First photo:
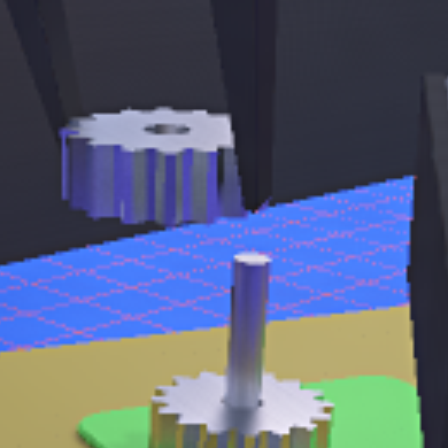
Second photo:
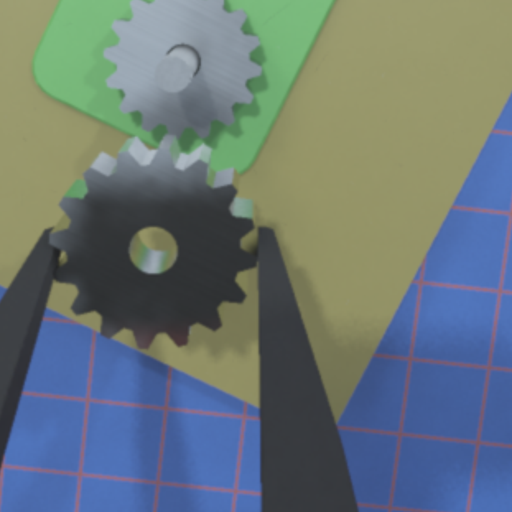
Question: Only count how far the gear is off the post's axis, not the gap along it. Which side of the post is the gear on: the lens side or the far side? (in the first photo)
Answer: the lens side
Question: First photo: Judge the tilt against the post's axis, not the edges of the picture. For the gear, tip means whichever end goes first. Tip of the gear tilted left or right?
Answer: Right
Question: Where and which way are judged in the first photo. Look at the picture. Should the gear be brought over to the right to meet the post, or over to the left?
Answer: right
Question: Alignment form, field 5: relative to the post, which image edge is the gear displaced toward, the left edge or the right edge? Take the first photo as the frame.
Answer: Left edge
